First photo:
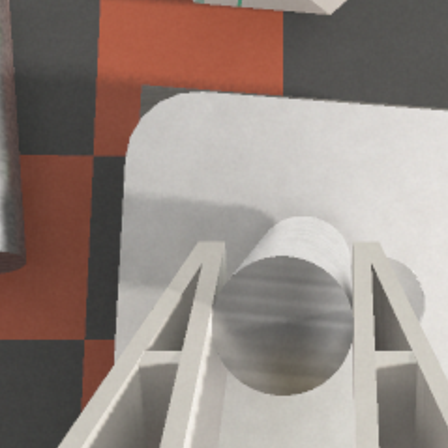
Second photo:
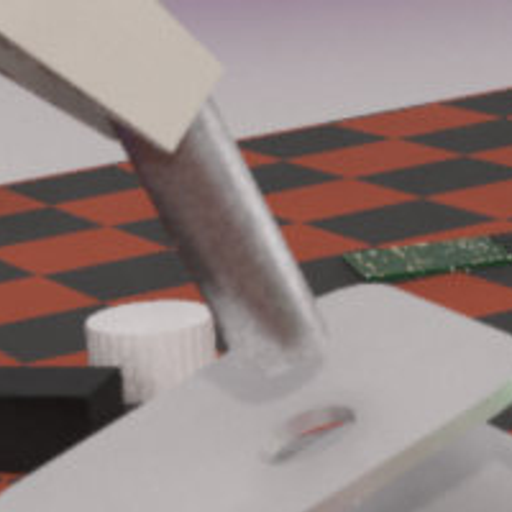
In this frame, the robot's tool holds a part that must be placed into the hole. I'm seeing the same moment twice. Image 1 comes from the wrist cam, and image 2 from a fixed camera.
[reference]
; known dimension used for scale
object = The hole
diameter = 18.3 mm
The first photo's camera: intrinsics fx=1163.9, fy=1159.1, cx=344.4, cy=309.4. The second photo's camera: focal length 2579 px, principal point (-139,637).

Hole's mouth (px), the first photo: (377,303)
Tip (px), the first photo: (303,263)
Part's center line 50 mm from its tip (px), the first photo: (290,302)
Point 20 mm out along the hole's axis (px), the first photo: (383,315)
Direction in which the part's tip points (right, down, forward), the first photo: [0.00, -0.15, 0.99]
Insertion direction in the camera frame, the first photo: [-0.02, -0.11, 0.99]
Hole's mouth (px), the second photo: (306,434)
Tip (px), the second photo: (285,350)
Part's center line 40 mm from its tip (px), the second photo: (186,161)
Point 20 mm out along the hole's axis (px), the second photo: (262,339)
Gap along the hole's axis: 9.4 mm
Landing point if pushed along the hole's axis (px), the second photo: (305,393)
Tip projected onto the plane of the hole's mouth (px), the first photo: (304,259)
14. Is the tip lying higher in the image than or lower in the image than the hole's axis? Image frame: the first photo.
Higher
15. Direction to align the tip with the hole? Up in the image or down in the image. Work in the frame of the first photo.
Down
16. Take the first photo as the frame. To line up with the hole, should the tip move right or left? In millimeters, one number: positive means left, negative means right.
-14.0
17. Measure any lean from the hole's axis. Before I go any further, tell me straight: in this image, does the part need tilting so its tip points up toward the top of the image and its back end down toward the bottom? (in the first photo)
No
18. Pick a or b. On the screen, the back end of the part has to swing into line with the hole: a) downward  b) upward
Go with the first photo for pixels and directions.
b
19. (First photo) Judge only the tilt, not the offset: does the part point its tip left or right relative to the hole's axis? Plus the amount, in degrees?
Right, 1.2°
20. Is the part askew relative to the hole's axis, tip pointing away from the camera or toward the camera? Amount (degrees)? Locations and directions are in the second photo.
Toward, 0.3°
